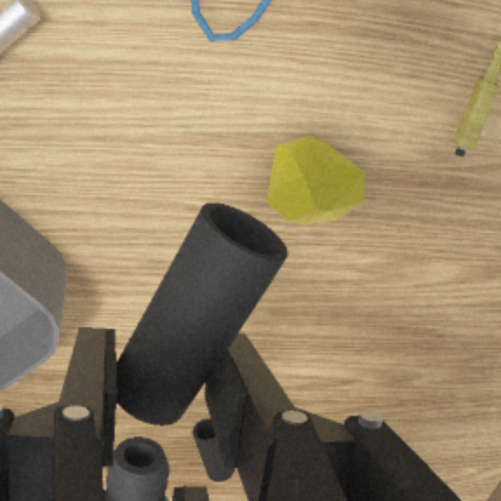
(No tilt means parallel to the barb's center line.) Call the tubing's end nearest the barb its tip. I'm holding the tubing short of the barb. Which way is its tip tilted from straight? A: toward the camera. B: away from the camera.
A
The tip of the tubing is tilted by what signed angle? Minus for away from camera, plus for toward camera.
+4°
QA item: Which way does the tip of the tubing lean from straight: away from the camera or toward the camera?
The tip leans 4° toward the camera.
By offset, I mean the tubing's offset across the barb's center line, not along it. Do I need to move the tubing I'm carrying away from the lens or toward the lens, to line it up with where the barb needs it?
I need to move it toward the lens.
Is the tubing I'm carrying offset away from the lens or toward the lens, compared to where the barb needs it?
It's offset away from the lens.
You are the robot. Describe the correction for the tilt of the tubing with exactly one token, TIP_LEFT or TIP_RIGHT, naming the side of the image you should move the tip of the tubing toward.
TIP_RIGHT
